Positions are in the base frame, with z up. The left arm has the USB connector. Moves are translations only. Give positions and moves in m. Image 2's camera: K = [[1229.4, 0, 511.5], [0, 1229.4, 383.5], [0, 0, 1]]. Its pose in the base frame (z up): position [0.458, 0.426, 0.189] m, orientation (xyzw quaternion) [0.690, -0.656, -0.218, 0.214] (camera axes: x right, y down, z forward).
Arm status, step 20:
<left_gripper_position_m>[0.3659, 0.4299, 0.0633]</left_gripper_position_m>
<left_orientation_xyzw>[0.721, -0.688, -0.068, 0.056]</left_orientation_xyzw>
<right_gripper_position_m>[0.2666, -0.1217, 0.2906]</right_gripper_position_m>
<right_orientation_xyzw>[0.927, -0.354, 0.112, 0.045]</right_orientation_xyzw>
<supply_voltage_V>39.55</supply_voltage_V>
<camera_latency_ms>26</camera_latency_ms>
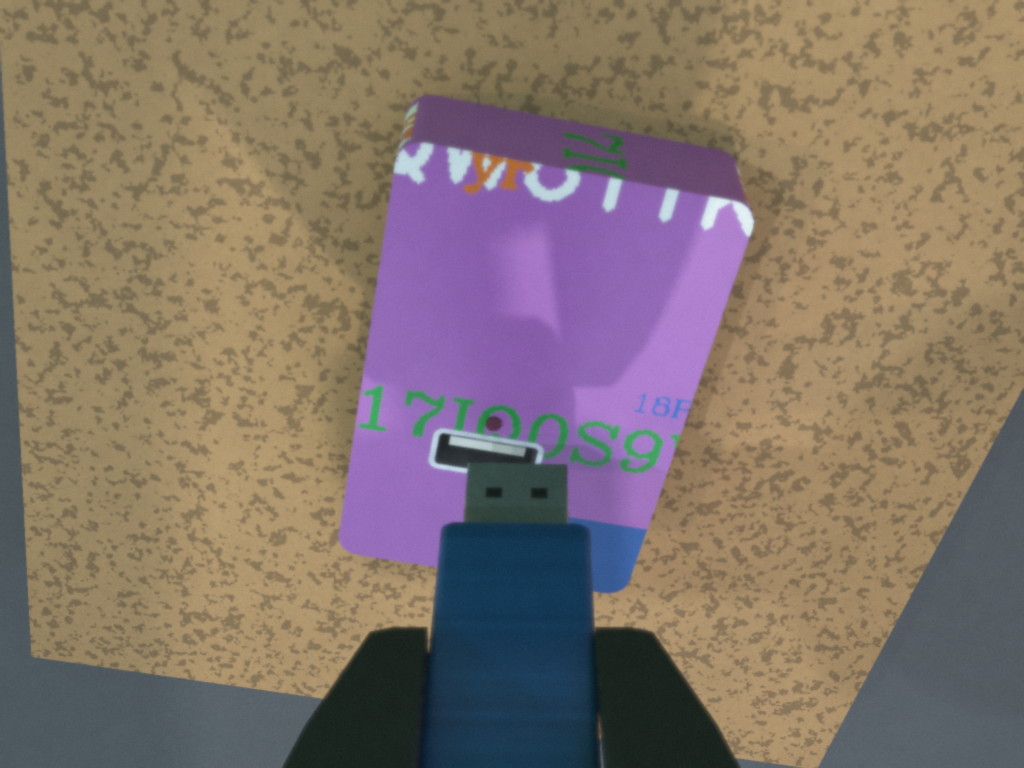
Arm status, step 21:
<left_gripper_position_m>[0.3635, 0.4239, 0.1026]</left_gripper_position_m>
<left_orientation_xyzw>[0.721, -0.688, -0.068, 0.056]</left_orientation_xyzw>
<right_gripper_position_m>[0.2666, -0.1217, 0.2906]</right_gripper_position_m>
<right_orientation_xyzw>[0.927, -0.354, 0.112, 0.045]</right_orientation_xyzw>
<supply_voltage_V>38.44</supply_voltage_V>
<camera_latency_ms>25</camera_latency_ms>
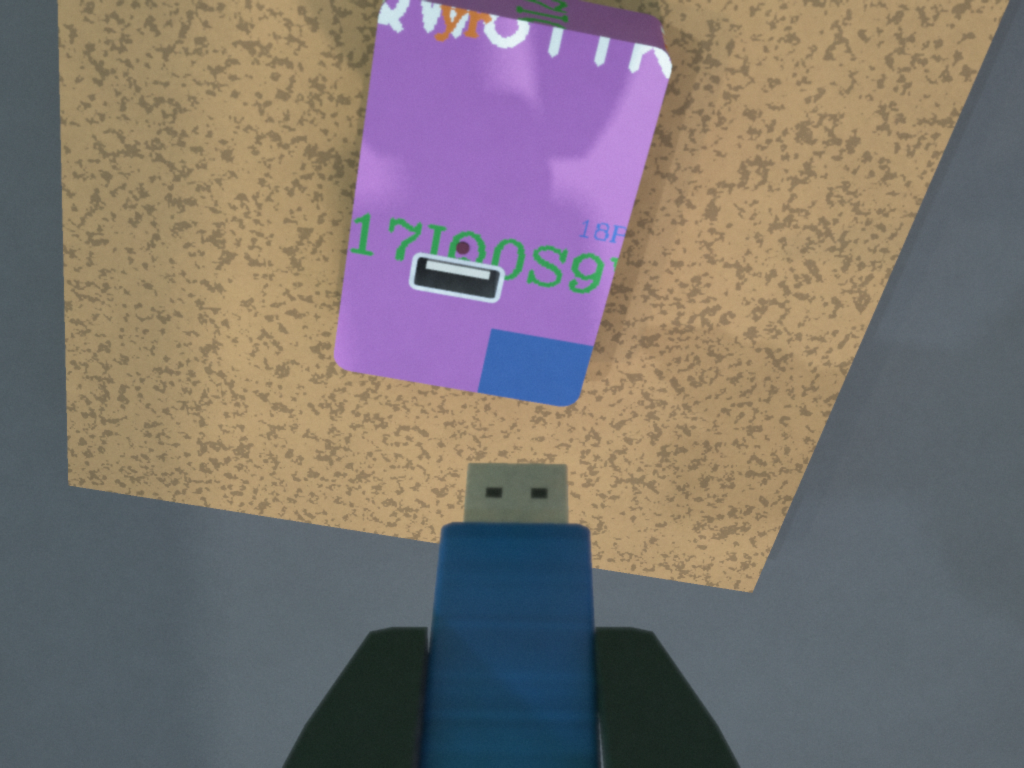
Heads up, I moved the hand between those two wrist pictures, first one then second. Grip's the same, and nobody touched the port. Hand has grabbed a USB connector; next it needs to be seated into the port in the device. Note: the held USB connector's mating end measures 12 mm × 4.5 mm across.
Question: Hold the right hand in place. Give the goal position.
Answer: [0.2666, -0.1217, 0.2906]
